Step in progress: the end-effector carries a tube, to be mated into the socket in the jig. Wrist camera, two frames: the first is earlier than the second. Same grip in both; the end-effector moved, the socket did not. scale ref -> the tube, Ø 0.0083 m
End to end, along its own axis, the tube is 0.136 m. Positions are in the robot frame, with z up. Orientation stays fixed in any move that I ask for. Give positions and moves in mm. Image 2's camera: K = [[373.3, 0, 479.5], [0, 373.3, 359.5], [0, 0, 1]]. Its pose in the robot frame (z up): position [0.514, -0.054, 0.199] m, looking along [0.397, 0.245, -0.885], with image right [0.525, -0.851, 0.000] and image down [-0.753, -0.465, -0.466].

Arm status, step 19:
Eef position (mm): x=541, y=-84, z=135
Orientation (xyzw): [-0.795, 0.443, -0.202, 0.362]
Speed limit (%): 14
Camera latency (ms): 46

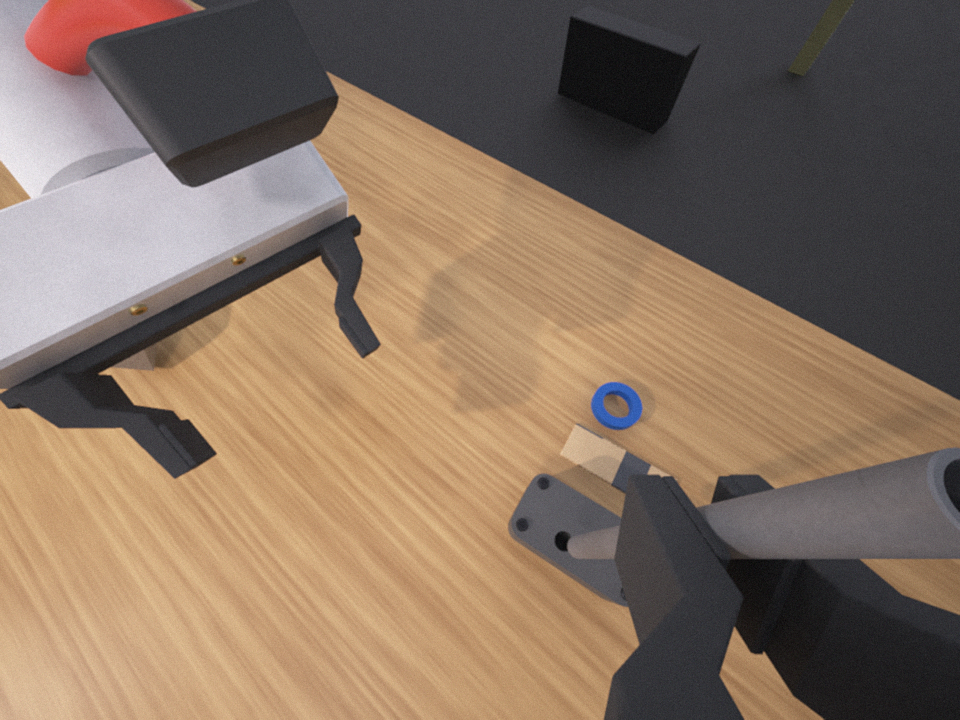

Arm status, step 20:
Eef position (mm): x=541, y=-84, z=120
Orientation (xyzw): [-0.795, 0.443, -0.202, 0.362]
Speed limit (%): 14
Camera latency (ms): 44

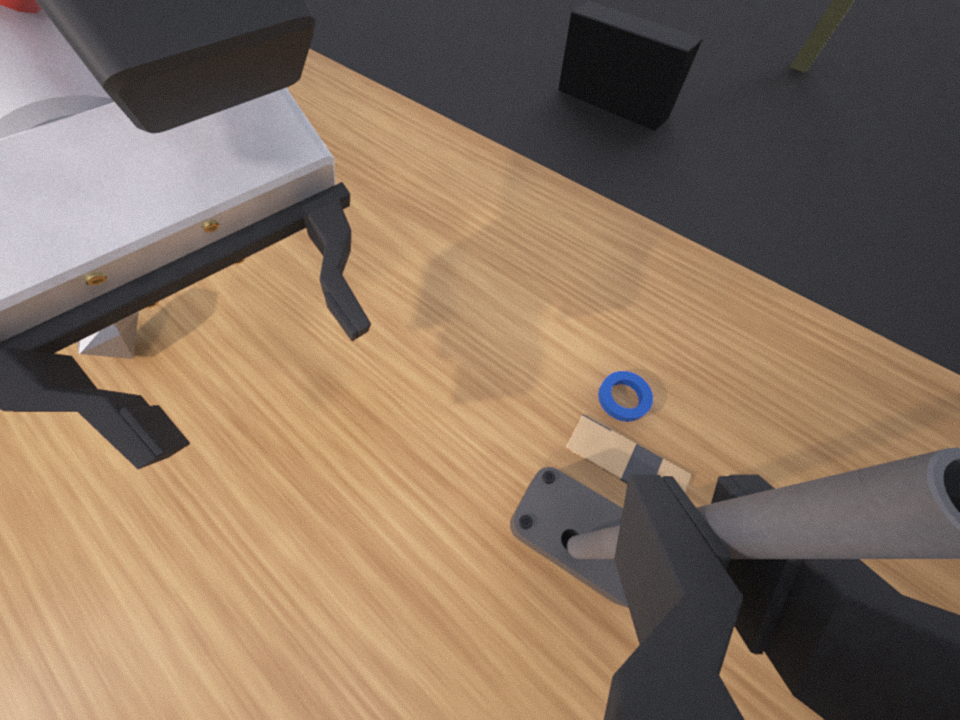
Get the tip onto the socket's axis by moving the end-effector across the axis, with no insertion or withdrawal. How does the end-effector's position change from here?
x=2, y=2, z=0
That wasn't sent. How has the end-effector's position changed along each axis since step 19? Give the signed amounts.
x=0, y=0, z=-15
